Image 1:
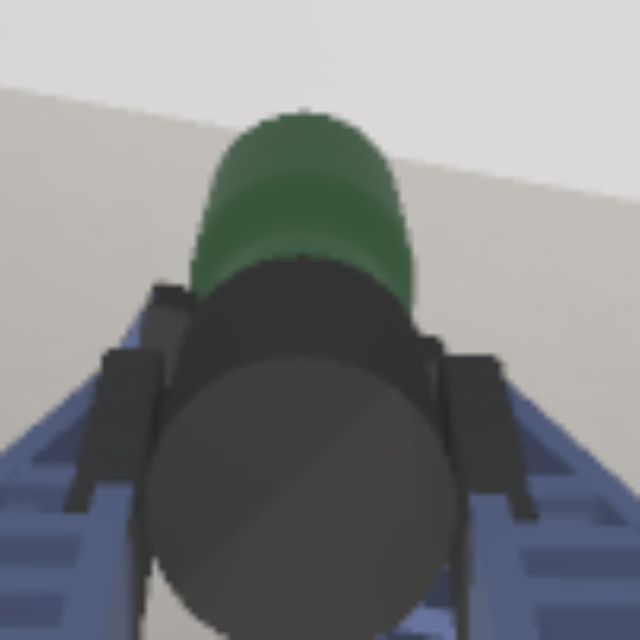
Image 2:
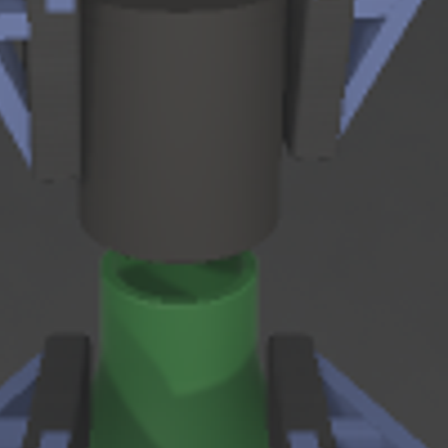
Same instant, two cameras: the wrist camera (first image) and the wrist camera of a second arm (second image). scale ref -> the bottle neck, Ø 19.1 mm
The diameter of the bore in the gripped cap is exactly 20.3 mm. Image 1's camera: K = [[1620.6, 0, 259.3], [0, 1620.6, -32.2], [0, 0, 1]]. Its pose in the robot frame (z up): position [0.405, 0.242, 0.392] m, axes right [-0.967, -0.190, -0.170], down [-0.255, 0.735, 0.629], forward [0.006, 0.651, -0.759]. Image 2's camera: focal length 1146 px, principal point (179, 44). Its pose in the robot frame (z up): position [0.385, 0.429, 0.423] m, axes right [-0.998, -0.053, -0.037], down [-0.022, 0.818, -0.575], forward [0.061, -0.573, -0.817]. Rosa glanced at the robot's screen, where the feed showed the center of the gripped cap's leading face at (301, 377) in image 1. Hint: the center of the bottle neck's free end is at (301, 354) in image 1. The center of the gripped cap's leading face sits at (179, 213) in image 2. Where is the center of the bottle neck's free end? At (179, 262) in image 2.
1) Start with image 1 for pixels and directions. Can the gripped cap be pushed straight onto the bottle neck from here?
Yes. It's lined up and straight, so push it straight on.
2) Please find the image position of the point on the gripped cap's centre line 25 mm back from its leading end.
(300, 487)
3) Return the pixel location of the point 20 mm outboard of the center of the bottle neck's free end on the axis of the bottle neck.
(301, 431)
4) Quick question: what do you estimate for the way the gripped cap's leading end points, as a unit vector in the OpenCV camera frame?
[0.03, -0.09, 1.00]
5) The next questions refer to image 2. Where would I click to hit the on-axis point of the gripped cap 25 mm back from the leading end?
(179, 12)
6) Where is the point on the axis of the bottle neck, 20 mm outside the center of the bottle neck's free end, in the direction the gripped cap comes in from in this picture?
(179, 109)
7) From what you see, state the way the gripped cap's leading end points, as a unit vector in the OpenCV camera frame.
[0.00, 0.94, 0.34]
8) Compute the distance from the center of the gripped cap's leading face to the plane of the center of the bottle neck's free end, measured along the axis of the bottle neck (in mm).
6.7 mm
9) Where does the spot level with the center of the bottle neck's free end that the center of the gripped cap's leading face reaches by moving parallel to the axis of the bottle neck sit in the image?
(179, 262)
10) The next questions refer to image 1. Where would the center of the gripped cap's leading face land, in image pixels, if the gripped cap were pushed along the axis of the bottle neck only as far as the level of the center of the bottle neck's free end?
(301, 354)
